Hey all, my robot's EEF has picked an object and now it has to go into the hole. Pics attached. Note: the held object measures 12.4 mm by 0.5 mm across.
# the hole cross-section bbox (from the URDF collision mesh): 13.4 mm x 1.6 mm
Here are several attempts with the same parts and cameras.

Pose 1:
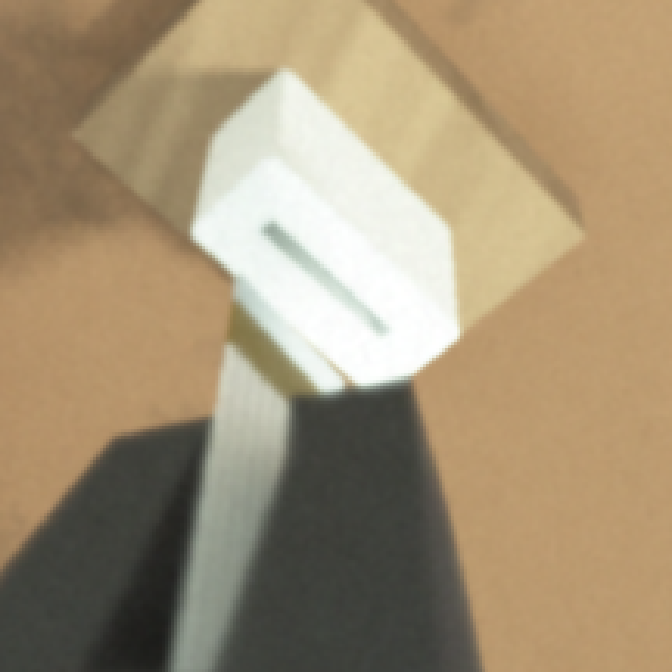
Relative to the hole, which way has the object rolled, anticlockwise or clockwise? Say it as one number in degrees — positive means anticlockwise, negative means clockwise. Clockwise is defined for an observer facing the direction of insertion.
-6
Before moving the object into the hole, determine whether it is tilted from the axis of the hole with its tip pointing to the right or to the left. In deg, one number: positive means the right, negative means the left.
0
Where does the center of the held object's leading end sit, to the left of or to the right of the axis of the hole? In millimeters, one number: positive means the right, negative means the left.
-2.6

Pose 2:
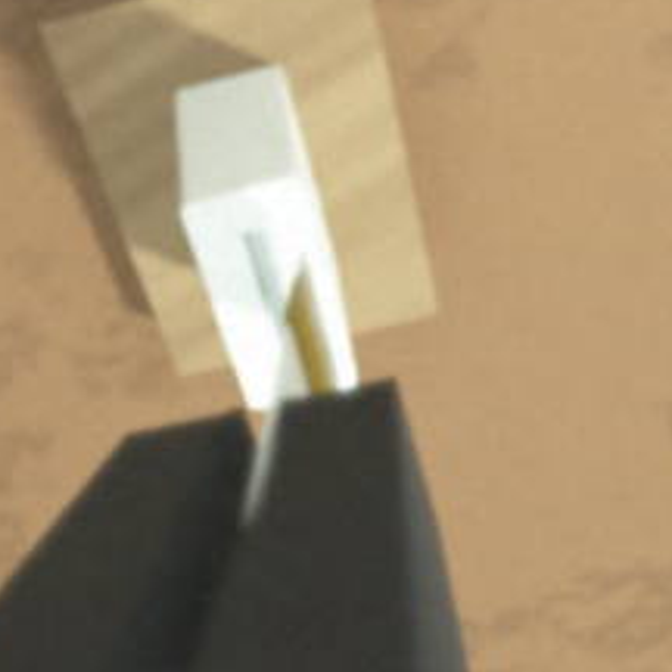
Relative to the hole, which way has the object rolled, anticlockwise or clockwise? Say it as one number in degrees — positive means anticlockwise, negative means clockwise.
0
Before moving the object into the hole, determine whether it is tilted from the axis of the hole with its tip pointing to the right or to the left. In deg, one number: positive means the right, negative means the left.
+11
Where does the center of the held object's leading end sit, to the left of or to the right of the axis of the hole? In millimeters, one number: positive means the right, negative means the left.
+3.4

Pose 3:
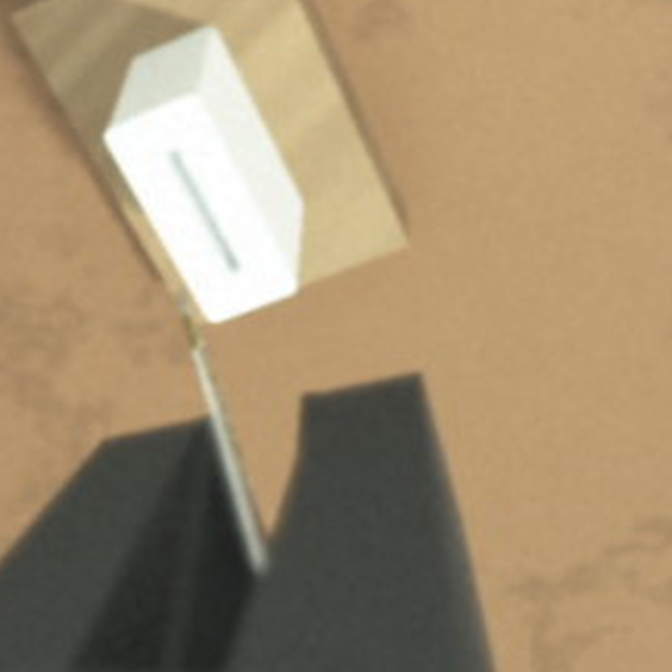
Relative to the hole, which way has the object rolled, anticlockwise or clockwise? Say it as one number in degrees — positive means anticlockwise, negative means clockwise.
-9
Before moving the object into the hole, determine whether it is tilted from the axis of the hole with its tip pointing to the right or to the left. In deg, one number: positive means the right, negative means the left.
-12
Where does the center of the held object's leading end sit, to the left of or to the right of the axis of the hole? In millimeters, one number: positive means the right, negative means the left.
+2.3

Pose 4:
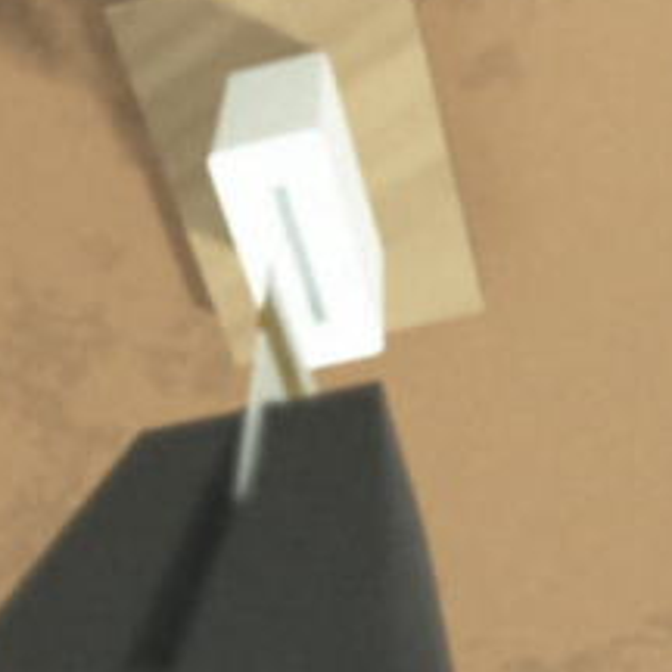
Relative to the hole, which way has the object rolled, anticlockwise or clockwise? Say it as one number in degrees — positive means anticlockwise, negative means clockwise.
0
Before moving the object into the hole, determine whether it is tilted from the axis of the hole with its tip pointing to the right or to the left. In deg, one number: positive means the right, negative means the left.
0
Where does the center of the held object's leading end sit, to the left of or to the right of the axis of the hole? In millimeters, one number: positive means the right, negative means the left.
0.0

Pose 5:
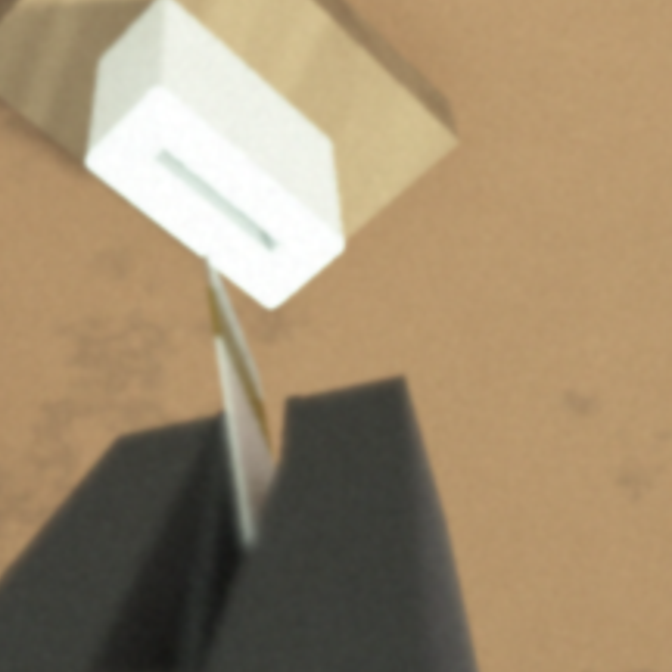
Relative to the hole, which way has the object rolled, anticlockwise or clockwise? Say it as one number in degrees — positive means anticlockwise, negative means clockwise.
-29
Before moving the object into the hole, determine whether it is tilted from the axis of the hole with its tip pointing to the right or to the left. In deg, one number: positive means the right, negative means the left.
-5
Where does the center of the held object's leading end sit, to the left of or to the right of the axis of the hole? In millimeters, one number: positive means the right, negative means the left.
+0.9

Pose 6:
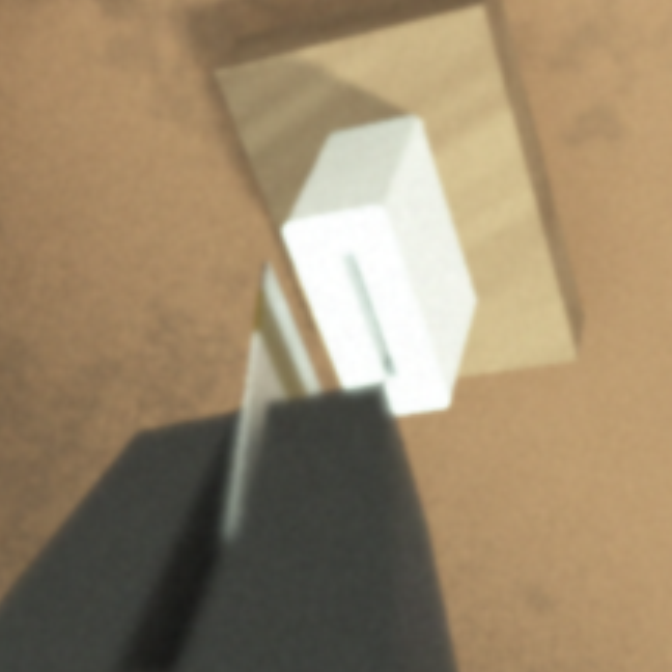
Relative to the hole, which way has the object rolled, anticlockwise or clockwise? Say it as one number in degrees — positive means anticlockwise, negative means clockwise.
0
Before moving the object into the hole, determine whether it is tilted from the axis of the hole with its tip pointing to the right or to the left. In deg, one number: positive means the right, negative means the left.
-10
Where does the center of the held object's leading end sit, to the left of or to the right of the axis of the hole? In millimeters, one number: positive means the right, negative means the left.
-5.5

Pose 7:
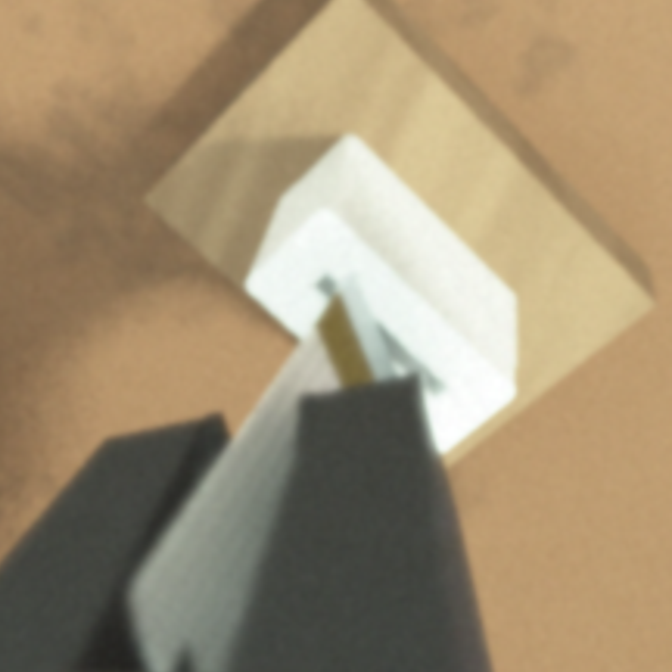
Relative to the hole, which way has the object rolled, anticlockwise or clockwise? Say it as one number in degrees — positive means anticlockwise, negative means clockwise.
-24
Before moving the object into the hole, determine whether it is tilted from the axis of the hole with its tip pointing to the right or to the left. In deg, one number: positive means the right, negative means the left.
+9
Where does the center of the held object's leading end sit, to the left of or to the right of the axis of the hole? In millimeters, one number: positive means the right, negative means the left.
0.0

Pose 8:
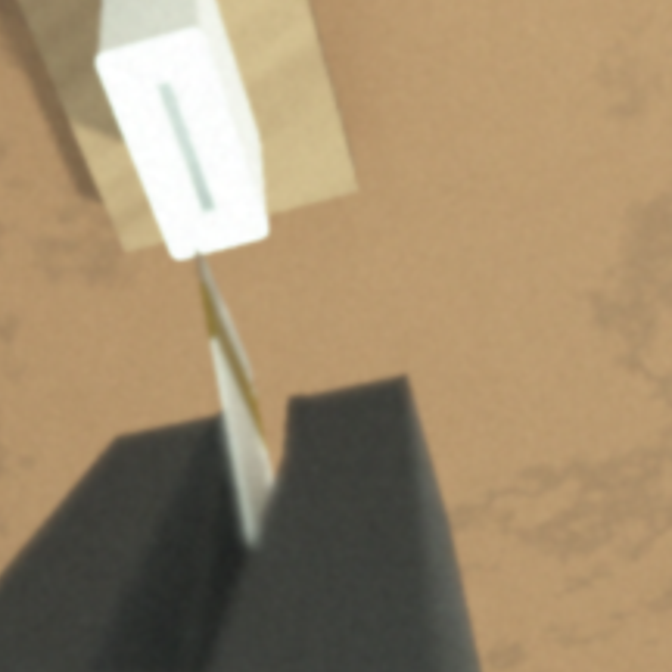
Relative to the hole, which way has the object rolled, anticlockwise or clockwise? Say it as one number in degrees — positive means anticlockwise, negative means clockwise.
+1
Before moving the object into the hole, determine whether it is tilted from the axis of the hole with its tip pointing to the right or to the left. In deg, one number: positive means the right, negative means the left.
-6
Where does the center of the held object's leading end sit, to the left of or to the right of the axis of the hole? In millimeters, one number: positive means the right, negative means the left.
+2.6
